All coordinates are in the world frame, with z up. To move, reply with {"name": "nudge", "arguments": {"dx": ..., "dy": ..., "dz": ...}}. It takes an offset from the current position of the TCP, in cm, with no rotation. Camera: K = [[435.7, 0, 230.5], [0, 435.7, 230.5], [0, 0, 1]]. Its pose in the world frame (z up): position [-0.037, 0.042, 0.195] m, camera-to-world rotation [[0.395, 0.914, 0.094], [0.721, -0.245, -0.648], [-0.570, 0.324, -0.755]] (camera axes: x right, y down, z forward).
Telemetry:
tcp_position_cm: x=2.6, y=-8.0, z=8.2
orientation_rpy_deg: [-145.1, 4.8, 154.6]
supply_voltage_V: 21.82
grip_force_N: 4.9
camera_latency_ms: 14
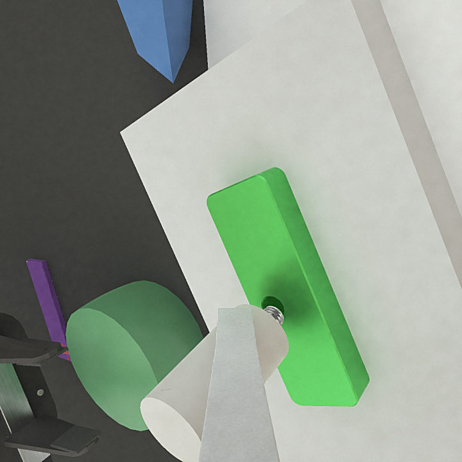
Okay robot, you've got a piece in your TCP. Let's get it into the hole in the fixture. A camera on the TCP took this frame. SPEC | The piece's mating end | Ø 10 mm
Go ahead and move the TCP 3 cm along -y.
{"name": "nudge", "arguments": {"dx": 0.0, "dy": -3.0, "dz": 0.0}}
